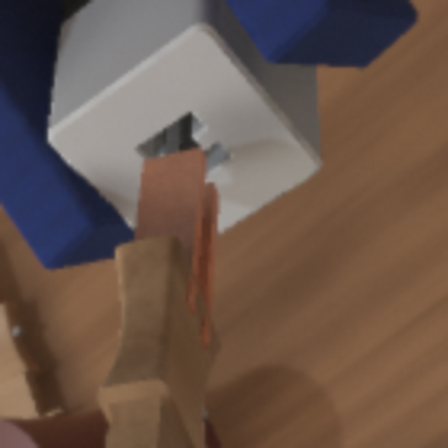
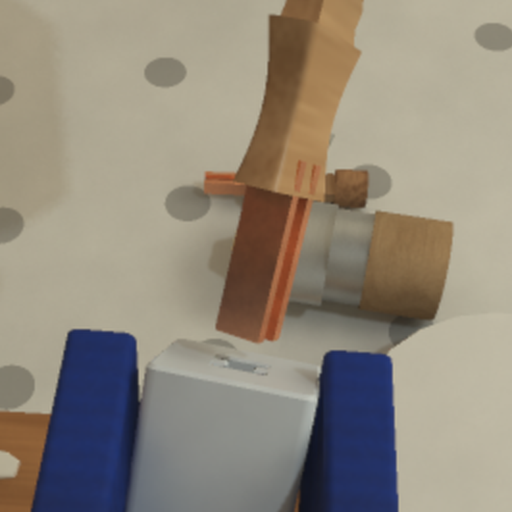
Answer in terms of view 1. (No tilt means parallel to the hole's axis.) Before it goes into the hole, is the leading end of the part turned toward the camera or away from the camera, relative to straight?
toward

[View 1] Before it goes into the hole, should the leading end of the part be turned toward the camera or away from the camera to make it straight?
away

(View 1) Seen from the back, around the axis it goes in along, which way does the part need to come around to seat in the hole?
Counterclockwise

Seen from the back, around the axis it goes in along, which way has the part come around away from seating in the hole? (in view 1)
Clockwise

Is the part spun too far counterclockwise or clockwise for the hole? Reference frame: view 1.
Clockwise

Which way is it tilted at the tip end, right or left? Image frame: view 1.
right

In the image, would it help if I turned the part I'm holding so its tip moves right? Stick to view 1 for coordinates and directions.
No
